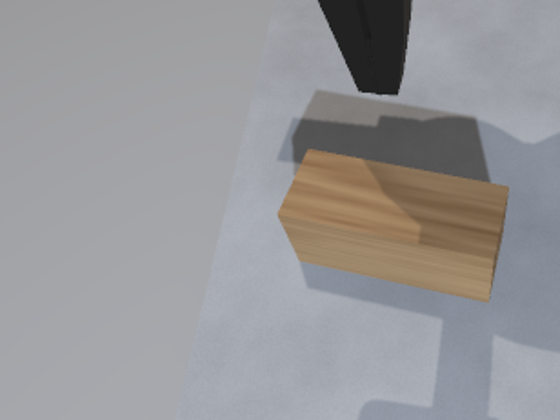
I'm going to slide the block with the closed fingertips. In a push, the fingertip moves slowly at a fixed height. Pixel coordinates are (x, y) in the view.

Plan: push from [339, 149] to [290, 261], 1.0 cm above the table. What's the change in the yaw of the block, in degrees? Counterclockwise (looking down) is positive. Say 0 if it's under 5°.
45
